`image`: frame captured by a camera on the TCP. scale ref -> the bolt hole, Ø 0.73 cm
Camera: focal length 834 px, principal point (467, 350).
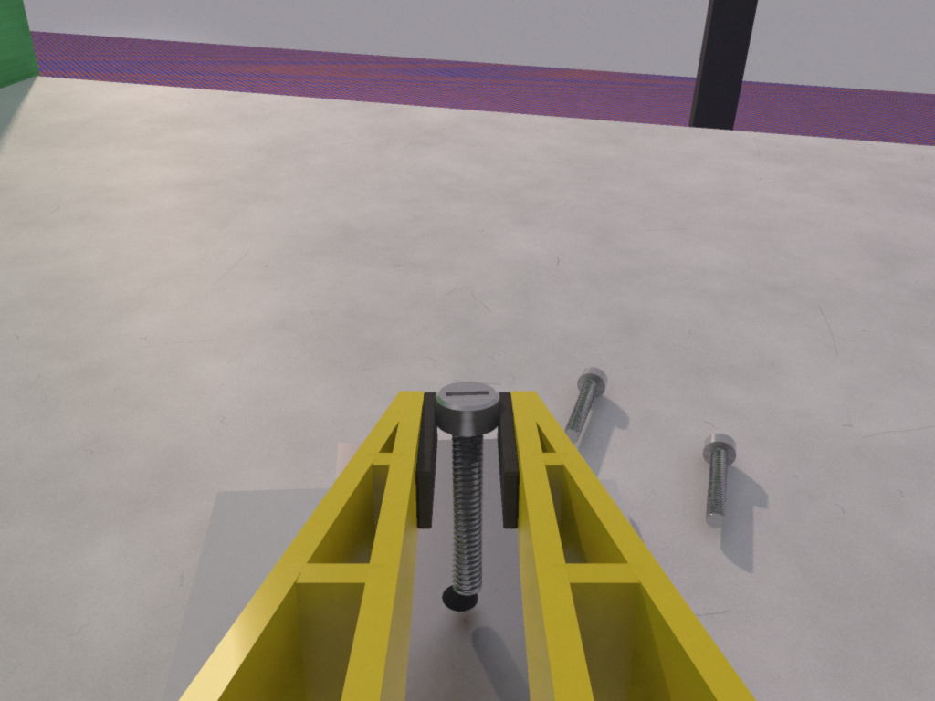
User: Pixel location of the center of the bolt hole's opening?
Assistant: (460, 597)
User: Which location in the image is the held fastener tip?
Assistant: (467, 586)
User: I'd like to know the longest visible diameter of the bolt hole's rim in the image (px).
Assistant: 36 px
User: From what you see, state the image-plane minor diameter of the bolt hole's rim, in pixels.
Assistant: 28 px
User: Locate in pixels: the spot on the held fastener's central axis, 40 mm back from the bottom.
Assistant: (467, 403)
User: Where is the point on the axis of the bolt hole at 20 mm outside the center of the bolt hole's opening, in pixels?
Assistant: (462, 522)
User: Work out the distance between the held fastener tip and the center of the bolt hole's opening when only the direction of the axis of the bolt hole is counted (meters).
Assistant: 0.0044 m
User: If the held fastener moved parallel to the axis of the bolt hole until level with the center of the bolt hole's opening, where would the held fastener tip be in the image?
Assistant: (466, 602)
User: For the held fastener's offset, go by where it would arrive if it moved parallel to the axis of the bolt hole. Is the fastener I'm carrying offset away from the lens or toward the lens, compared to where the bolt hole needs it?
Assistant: It's offset toward the lens.
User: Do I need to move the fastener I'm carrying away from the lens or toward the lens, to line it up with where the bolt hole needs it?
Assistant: I need to move it away from the lens.
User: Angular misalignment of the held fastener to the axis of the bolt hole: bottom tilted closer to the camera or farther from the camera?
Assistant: closer
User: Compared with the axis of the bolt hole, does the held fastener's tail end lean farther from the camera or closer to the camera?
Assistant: farther
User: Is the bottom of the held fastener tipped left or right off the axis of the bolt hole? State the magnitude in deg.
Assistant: right, 1.9 deg
